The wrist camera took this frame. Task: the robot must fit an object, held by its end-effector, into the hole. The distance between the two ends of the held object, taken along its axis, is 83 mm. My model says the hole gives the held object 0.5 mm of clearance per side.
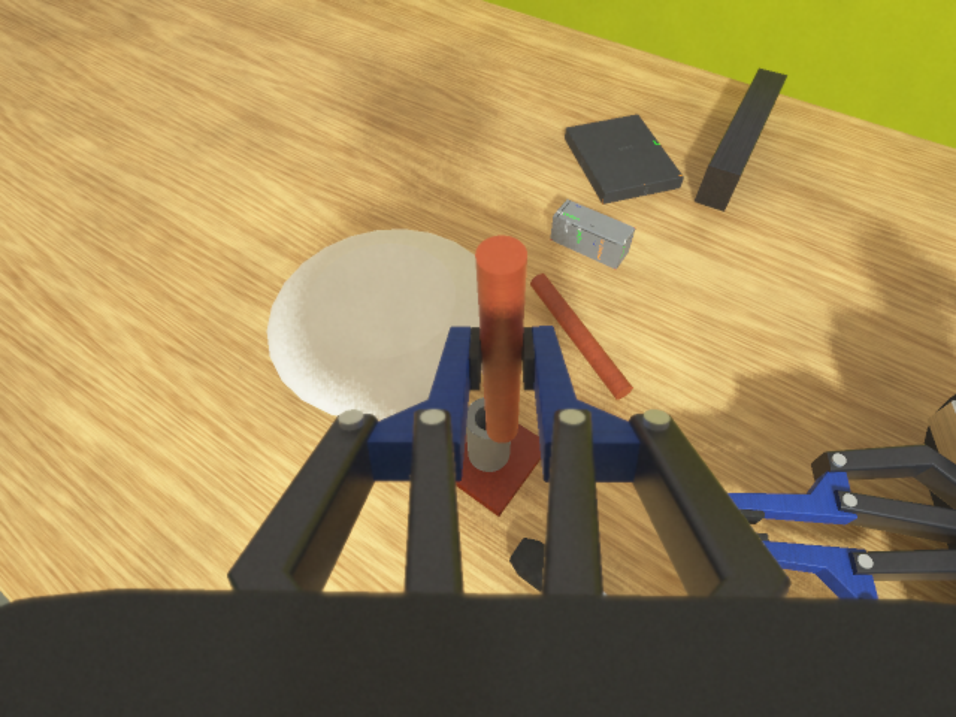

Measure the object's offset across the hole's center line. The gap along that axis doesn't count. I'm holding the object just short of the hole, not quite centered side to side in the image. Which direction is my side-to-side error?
Rightward.
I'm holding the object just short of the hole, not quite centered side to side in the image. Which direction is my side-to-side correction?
Leftward.
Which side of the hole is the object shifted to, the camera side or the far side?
The camera side, 24.0 mm.
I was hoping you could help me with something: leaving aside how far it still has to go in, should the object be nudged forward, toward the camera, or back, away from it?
back
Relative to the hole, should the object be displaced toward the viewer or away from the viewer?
Away from the viewer
